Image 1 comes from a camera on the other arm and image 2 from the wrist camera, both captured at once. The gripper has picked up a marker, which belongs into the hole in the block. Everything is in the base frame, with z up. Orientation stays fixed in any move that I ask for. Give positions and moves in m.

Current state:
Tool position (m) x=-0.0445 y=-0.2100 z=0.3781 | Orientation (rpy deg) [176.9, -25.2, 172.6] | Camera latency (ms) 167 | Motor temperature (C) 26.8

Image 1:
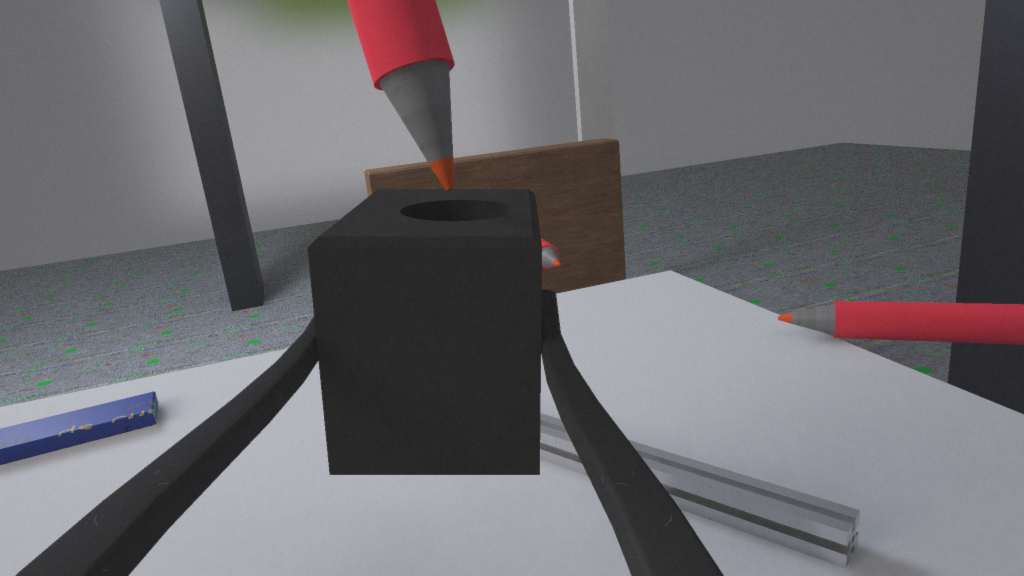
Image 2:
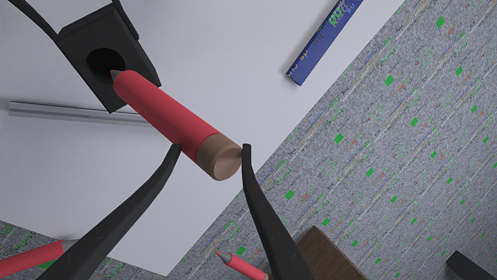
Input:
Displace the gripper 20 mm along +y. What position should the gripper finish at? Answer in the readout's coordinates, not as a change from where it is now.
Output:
x=-0.0445 y=-0.1900 z=0.3781
